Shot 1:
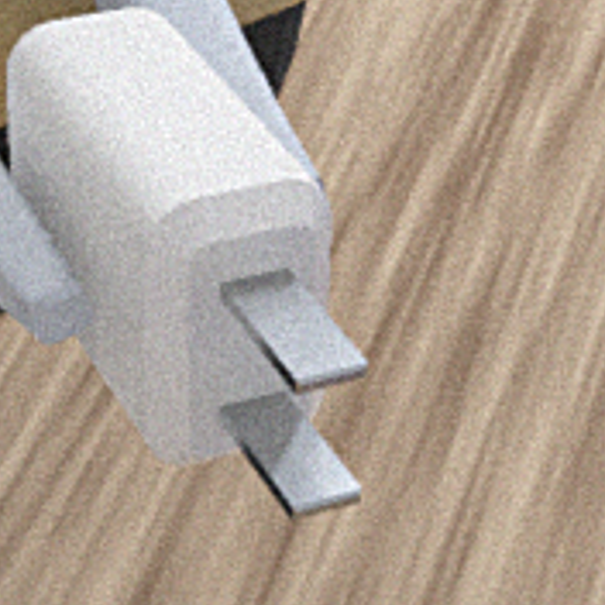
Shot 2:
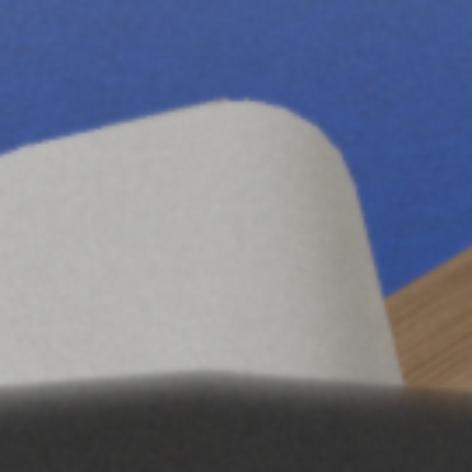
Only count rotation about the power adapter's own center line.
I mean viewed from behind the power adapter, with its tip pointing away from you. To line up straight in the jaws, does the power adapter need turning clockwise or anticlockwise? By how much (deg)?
14 degrees clockwise
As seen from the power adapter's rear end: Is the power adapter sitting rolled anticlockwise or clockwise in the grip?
anticlockwise
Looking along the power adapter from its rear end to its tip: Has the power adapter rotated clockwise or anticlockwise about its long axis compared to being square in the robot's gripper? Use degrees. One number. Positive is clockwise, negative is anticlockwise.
-14
